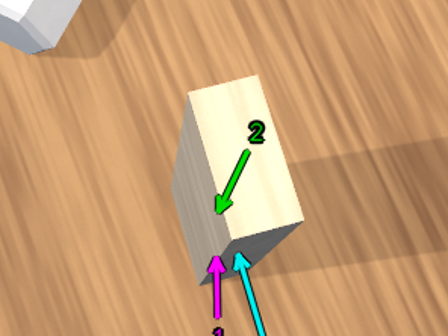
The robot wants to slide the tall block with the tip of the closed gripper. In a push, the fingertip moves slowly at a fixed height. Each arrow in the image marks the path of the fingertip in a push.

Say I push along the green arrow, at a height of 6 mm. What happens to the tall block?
It slides, and turns counterclockwise by about 25° (seen from above).
